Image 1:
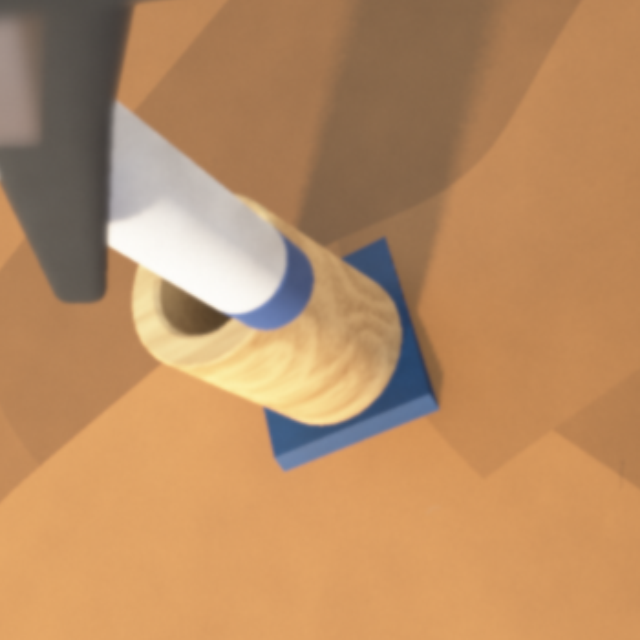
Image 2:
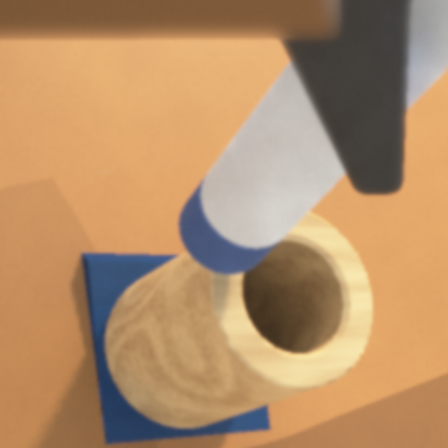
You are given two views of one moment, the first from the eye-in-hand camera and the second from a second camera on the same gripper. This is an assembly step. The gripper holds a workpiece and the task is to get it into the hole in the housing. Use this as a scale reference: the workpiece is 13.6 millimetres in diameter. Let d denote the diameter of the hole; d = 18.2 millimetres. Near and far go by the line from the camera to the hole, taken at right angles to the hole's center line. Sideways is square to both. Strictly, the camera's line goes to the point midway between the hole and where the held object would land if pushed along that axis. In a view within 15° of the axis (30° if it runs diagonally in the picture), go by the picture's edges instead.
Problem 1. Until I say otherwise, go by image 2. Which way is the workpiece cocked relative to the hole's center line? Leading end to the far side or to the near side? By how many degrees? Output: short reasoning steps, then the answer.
Leading end at (222, 233)
50 mm back along its center line: (369, 59)
If it were straight, that would be at (428, 108)
The difference has a component of 24.9 px to the near side
At about 6.43 px/mm, that's 24.9 / 6.43 = 3.9 mm
Its tail end leans asin(3.9 / 50) = 4° that way, so its leading end points to the far side
Final answer: Far side, 4°

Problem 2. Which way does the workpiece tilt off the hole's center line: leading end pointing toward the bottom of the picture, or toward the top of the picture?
Down

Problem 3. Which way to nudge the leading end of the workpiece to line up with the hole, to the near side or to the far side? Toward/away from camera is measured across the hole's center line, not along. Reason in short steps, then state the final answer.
Image 2: leading end at (222, 233), hole at (296, 295)
Image 1: leading end at (273, 287), hole at (202, 279)
Let g be the gap along the axis, d the offset away from image 2's camera, and s the offset downward in image 2
s ≈ -13.4 mm
In image 2 it looks -6.1 mm out along the axis: 0.57 g + 0.82 d + 0.06 s = -6.1
In image 1 it looks -3.9 mm across the axis (down is positive): 0.96 d - 0.29 s = -3.9
Solving: g = 2.4 mm, d = -8.1 mm
Final answer: Far side

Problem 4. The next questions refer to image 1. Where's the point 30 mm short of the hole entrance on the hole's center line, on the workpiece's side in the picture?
(74, 209)

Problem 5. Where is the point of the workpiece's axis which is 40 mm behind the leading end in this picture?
(137, 193)

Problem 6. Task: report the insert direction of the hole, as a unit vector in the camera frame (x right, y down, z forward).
[0.62, 0.23, 0.75]

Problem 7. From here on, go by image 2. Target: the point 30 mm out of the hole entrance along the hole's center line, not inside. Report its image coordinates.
(412, 241)

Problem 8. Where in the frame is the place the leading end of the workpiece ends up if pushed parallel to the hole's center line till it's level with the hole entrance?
(214, 238)

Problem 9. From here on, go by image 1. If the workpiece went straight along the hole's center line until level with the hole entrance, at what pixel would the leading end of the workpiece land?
(281, 292)

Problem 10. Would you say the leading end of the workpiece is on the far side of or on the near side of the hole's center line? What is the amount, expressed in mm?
Near side, 15.1 mm
